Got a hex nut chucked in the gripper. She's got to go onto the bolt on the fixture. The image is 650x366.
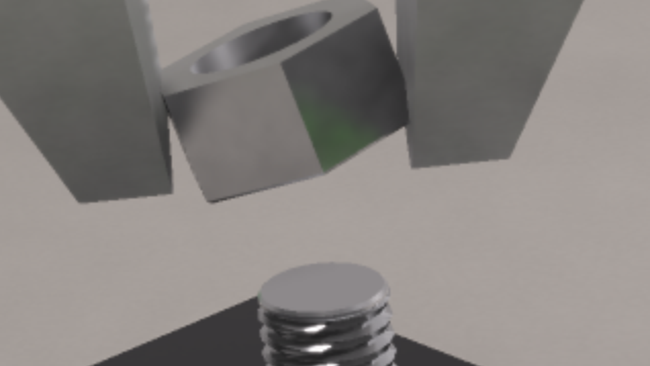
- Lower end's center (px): (303, 149)
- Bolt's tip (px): (322, 286)
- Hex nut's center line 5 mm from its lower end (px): (278, 86)
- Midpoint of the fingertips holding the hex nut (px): (286, 137)
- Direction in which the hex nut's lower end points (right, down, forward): [0.38, 0.90, 0.20]
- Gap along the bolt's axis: 10.5 mm
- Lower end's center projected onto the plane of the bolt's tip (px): (317, 282)
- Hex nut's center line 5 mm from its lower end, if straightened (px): (296, 83)
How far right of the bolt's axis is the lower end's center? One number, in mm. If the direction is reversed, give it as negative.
-0.3
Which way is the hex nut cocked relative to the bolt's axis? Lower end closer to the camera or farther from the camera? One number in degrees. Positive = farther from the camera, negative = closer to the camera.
-4.7
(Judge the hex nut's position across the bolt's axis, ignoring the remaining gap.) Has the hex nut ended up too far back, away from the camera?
Yes
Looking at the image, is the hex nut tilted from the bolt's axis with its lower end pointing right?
Yes
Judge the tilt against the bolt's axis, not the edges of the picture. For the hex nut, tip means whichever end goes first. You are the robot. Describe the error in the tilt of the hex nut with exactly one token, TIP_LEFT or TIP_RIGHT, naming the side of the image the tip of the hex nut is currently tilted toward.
TIP_RIGHT
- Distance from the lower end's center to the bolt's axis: 0.9 mm
